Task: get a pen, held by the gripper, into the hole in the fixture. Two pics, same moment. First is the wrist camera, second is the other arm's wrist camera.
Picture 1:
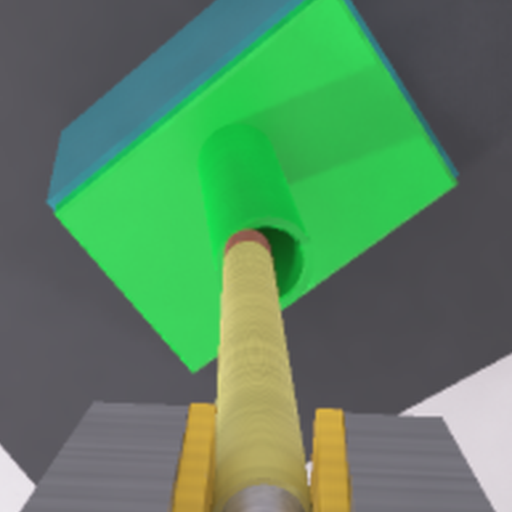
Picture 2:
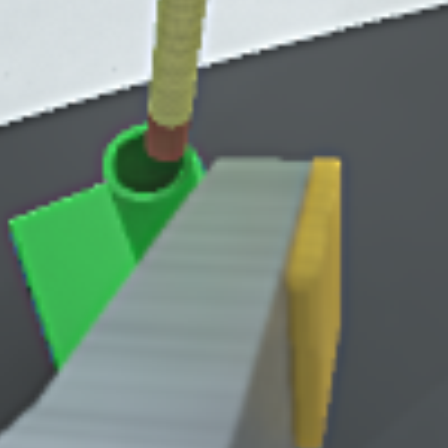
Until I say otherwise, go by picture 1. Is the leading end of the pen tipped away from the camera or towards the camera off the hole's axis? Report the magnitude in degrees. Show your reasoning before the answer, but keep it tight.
If it were straight, the pen would be seen about 21° from end-on
It's seen about 10° from end-on
Its rear end leans 21 - 10 = 11° towards the camera, so its leading end points away from the camera
So: away, 11 deg
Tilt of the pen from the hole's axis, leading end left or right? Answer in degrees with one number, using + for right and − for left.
2
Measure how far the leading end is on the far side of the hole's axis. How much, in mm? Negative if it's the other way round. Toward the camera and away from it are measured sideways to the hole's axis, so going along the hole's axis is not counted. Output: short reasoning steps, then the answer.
Picture 1: leading end at [247, 251], hole at [265, 265]
Picture 2: leading end at [166, 147], hole at [147, 161]
Let g be the gap along the axis, d the offset away from picture 1's camera, and s the offset to the right in picture 1
s ≈ -2.1 mm
In picture 1 it looks -2.8 mm out along the axis: 0.38 g + 0.93 d + 0.02 s = -2.8
In picture 2 it looks 1.3 mm out along the axis: 0.55 g + 0.23 d - 0.8 s = 1.3
Solving: g = 0.7 mm, d = -3.2 mm
So: -3.2
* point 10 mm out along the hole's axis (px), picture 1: [272, 290]
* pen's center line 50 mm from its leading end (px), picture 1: [252, 335]
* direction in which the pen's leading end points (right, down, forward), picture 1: [0.03, -0.41, 0.91]
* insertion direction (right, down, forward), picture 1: [-0.05, -0.56, 0.82]
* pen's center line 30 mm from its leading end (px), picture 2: [178, 33]
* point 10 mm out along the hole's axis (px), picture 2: [138, 129]
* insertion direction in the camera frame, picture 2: [-0.02, 0.44, 0.90]
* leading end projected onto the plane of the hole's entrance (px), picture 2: [166, 149]
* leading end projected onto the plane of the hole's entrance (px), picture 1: [246, 250]
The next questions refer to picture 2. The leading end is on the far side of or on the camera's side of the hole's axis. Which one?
far side
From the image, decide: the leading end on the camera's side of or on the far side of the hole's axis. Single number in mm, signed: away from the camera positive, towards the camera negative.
1.2
